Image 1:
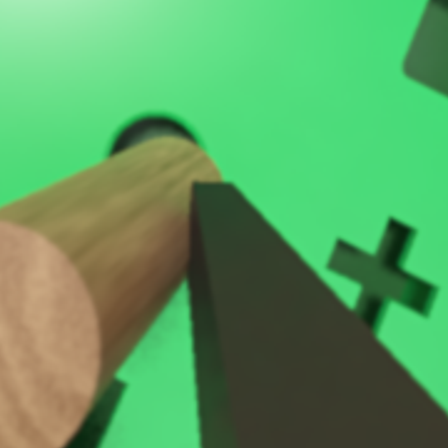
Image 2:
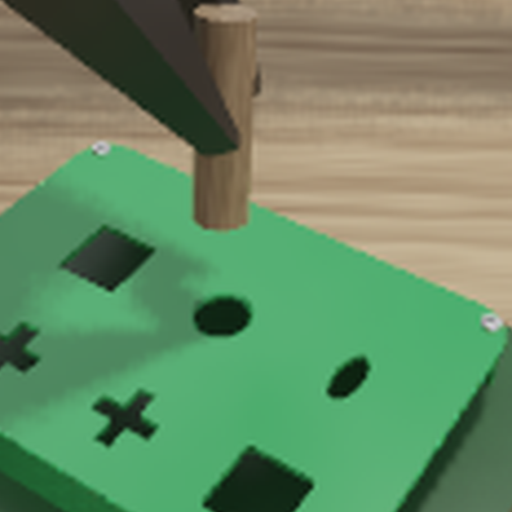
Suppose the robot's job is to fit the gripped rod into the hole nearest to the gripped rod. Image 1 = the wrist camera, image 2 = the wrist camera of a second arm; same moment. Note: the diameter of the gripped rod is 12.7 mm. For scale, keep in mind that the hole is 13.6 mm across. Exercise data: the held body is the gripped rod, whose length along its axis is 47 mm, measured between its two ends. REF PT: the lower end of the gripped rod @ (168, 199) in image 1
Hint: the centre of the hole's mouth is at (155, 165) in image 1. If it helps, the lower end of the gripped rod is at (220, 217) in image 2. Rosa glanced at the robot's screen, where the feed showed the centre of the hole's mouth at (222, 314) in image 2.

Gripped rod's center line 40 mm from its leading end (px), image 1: (33, 307)
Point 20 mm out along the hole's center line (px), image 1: (166, 193)
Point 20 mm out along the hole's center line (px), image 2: (216, 255)
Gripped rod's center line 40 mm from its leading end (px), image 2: (225, 44)
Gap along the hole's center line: 31.2 mm
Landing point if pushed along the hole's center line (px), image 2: (228, 313)
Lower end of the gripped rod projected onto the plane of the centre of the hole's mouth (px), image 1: (151, 154)

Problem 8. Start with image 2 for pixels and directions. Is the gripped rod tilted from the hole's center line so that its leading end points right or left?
Left

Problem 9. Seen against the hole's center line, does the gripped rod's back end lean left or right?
Right

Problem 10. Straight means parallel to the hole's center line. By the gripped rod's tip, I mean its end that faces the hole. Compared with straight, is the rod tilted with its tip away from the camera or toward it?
It's tilted with its tip toward the camera.

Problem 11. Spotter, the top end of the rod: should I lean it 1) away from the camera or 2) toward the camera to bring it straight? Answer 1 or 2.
2
